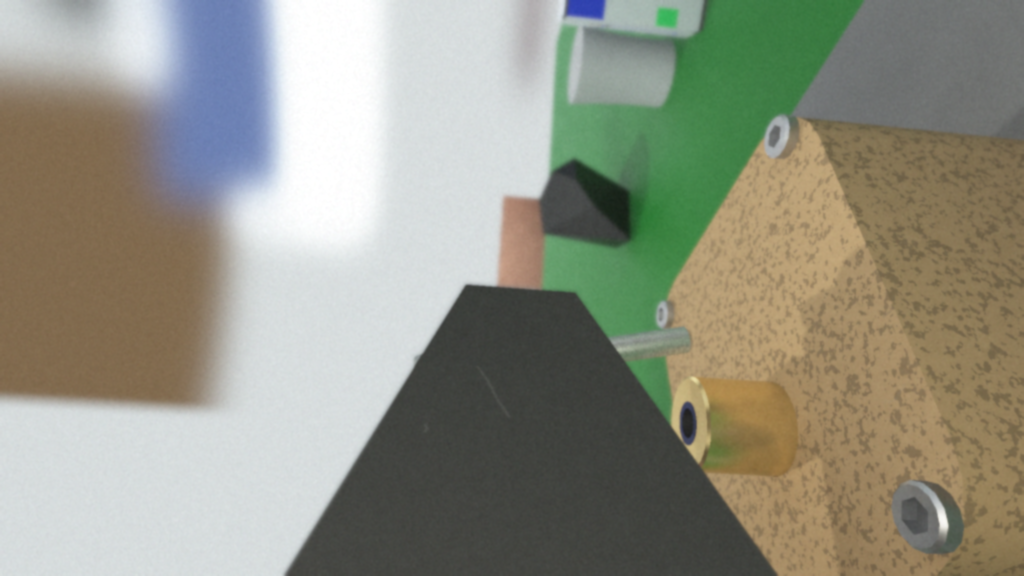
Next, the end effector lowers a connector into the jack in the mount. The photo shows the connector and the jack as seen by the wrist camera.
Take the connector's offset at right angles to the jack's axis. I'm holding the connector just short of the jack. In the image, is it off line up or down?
up
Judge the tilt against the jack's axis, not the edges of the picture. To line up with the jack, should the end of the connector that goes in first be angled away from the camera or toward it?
away
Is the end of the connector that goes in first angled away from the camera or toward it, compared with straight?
toward
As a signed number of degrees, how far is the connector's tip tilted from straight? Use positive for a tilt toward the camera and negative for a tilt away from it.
+3.8°
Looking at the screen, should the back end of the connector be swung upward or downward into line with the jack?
upward
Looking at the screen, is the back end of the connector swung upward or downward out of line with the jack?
downward
